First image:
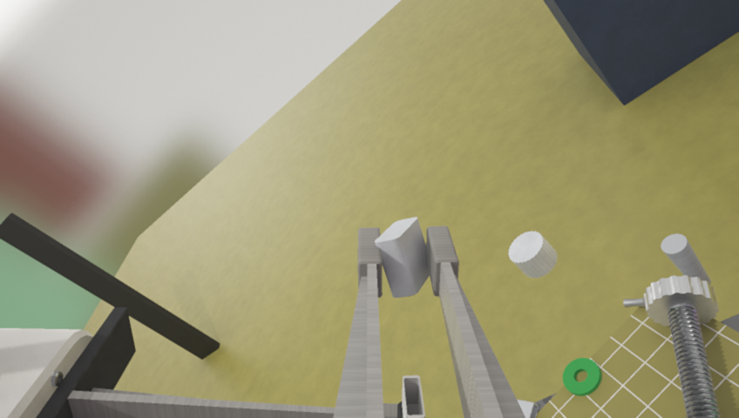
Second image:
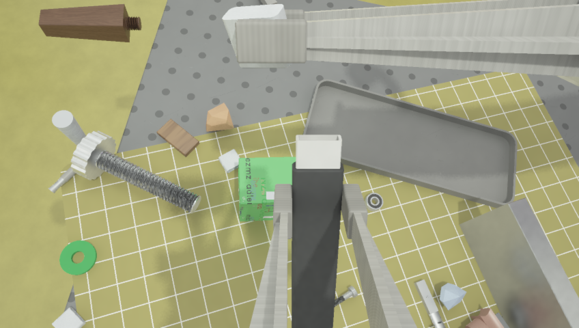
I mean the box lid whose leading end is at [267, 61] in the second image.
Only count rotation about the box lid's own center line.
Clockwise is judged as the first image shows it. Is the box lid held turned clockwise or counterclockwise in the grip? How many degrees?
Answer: clockwise, 24 degrees

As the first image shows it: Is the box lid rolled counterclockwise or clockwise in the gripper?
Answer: clockwise

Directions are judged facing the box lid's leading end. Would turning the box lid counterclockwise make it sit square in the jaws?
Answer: no

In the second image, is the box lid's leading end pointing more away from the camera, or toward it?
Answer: away
